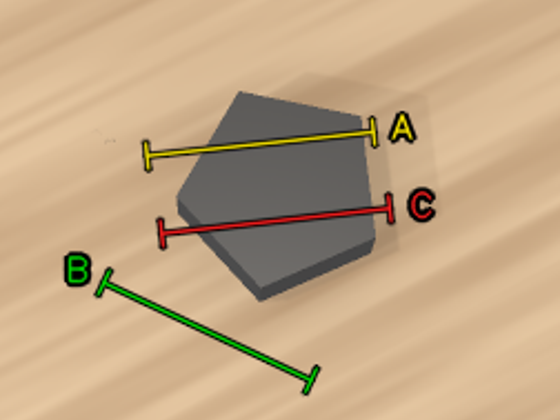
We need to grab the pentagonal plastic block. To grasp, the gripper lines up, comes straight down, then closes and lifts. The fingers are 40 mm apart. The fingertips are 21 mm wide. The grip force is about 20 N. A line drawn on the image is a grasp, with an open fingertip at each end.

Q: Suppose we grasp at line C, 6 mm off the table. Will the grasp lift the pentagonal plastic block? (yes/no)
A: yes
